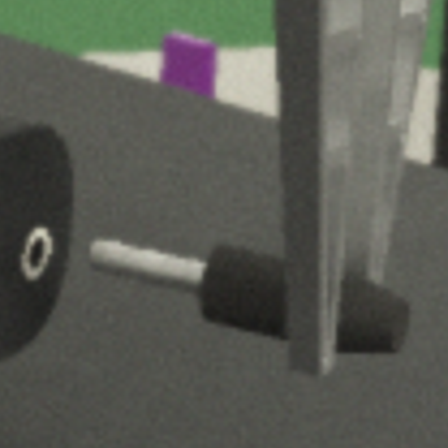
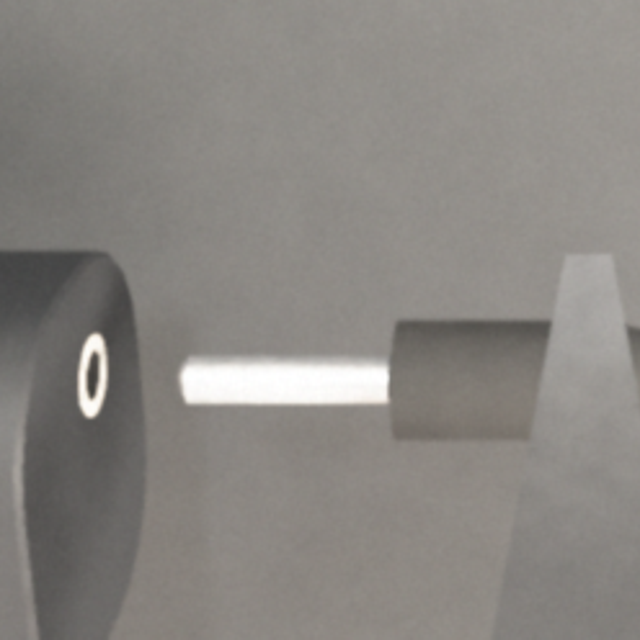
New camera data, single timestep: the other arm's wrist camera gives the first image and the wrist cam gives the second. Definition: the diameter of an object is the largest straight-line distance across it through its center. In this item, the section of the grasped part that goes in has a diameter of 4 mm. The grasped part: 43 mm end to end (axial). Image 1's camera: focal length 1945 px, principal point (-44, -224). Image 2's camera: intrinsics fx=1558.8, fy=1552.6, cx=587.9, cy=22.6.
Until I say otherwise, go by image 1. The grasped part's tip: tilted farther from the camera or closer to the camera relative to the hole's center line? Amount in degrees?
0 degrees
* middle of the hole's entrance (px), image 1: (36, 253)
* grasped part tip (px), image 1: (92, 253)
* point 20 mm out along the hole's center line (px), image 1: (170, 284)
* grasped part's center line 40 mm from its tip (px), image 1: (380, 320)
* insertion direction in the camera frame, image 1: [-0.85, -0.08, 0.52]
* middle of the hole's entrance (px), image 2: (92, 375)
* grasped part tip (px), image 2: (183, 379)
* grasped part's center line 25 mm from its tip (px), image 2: (480, 379)
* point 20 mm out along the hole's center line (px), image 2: (327, 375)
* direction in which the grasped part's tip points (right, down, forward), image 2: [-1.00, 0.00, 0.00]
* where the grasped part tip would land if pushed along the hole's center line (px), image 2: (86, 379)
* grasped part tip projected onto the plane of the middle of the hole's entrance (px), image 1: (39, 241)
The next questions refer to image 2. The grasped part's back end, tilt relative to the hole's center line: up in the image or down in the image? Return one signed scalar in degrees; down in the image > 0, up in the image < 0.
0
